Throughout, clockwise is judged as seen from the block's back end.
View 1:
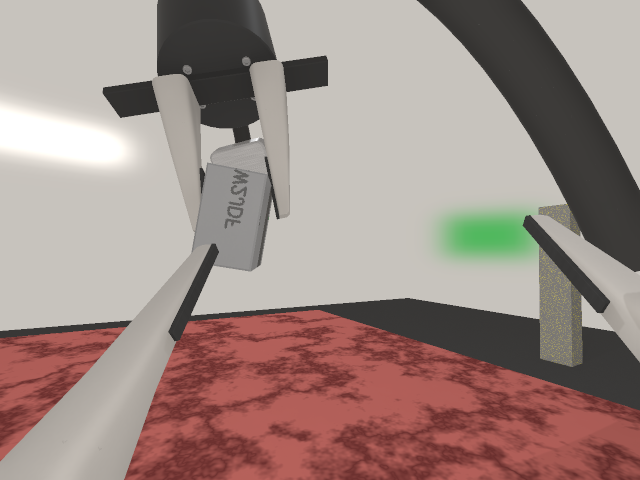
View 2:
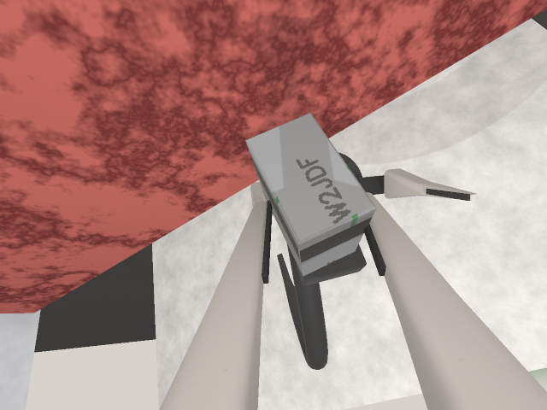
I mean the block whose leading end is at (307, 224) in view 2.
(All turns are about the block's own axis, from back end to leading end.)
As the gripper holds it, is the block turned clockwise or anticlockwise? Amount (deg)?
22 degrees anticlockwise

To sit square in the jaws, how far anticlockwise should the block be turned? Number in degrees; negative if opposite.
-22
